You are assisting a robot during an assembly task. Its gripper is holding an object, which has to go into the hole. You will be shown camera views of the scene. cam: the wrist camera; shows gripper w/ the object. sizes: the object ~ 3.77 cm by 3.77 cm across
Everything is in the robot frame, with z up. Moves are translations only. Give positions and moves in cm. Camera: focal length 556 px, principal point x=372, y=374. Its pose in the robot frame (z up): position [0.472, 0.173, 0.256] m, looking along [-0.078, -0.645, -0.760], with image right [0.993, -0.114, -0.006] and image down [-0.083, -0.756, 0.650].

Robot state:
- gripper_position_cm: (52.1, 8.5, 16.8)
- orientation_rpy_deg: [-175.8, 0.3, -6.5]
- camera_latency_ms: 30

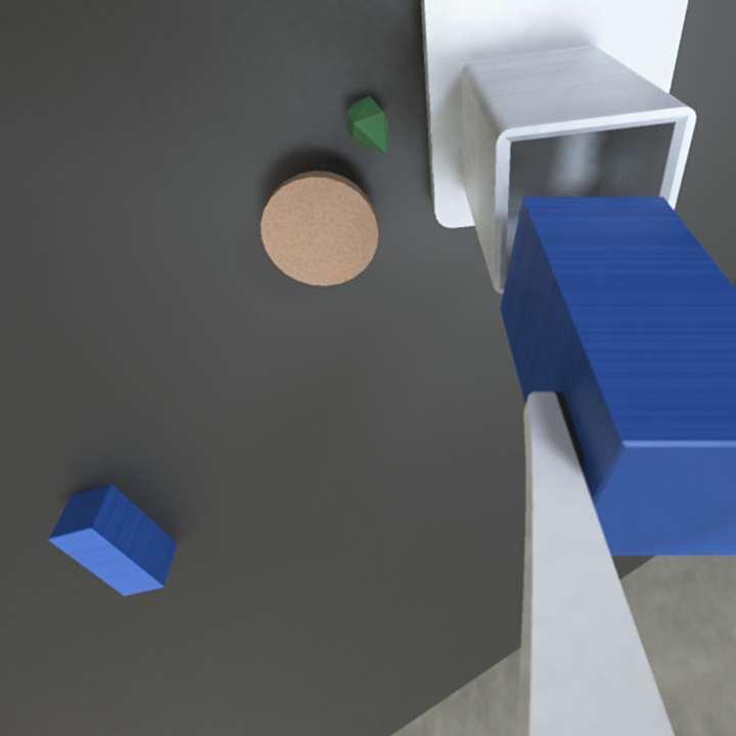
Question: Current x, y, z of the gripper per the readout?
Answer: (52.1, 8.5, 16.8)
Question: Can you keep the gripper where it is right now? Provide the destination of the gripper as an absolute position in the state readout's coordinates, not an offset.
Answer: (52.1, 8.5, 16.8)
